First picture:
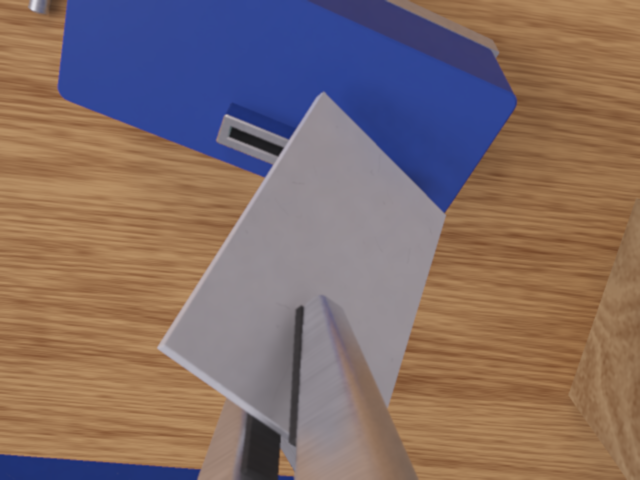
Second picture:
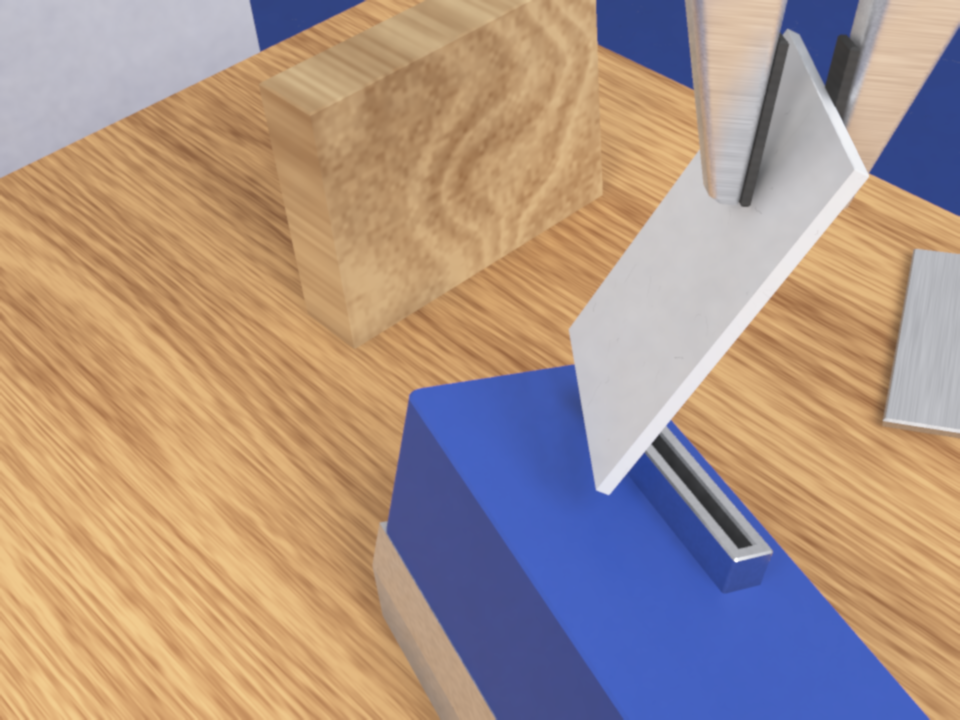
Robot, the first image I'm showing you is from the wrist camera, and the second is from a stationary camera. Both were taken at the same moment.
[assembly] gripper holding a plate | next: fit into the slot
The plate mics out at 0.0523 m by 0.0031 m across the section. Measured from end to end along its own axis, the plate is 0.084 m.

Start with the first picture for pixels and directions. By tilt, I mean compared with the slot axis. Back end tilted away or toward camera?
away
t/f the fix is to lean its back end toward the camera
true
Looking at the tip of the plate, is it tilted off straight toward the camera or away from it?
Toward
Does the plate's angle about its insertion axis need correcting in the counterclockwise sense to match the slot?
Yes.
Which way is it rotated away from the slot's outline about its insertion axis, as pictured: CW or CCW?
CW
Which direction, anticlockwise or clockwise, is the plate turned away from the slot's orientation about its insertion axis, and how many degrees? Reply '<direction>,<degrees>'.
clockwise,21
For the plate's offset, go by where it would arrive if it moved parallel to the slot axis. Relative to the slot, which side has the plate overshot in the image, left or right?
Right
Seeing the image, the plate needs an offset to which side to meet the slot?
The left
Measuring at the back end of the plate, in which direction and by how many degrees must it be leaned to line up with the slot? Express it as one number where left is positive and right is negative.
-15°
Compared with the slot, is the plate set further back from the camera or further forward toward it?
Further forward
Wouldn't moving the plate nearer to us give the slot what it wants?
No
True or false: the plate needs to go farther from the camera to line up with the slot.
True
